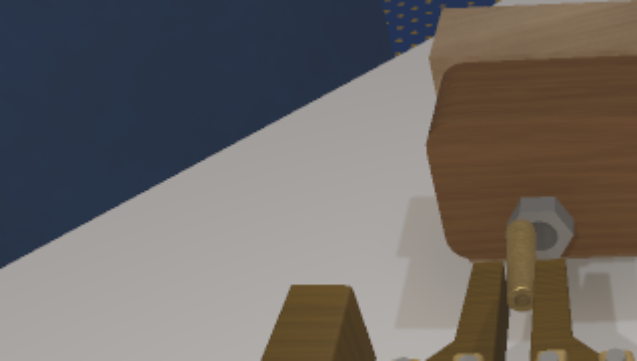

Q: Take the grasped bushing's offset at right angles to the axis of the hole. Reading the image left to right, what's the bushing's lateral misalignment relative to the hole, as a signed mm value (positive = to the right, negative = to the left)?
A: -6 mm
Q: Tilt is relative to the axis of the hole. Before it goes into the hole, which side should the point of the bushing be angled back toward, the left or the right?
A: It should be angled back toward the right.
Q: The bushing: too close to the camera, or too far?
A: Too close
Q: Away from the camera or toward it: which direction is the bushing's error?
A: Toward the camera.
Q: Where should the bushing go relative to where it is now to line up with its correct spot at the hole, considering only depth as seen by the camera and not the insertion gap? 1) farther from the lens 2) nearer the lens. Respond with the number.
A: 1
